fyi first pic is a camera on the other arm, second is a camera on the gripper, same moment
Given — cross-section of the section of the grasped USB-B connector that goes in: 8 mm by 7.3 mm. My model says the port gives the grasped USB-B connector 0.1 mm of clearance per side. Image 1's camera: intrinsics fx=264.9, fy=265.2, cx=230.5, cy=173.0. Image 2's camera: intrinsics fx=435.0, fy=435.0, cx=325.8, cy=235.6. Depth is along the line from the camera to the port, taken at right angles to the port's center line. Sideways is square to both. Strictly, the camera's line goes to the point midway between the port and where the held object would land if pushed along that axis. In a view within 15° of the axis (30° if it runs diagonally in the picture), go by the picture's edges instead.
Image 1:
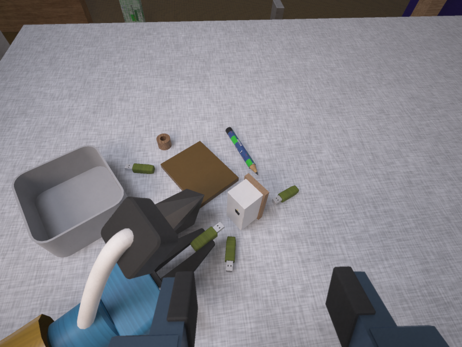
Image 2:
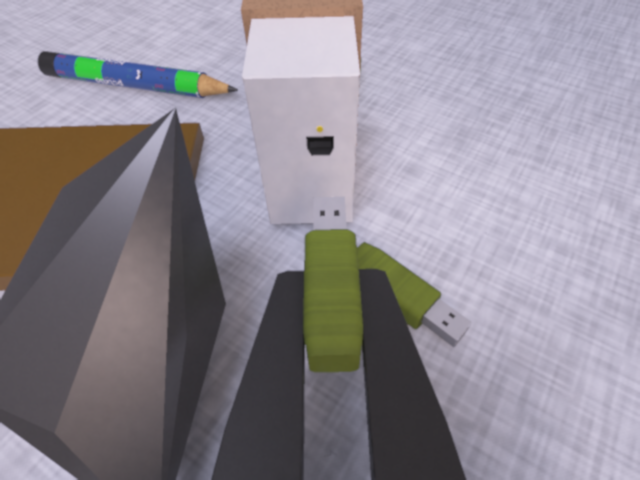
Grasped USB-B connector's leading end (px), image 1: (222, 225)
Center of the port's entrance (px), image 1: (237, 212)
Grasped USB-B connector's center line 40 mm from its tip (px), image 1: (195, 246)
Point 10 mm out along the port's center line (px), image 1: (231, 217)
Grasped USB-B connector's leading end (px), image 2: (329, 205)
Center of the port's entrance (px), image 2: (320, 146)
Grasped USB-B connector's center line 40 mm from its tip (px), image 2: (333, 351)
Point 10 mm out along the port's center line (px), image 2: (320, 169)
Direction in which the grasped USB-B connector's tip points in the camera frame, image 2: [-0.02, -0.80, 0.60]
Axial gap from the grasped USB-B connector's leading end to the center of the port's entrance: 25.8 mm
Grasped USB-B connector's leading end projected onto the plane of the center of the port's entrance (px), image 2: (327, 140)
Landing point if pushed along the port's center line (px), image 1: (238, 212)
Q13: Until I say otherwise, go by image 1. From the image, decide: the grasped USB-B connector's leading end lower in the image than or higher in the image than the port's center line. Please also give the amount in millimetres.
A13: Lower, 1.2 mm
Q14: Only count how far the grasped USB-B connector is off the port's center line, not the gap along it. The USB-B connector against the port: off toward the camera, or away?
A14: toward the camera
